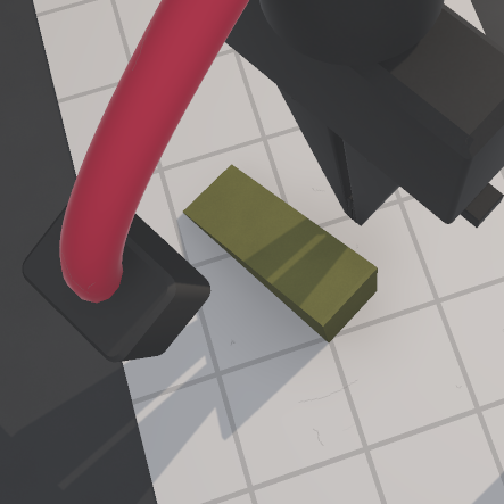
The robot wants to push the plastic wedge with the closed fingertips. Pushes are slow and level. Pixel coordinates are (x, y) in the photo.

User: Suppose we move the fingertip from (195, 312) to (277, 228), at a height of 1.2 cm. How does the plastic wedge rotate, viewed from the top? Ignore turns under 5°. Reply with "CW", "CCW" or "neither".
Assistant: CW
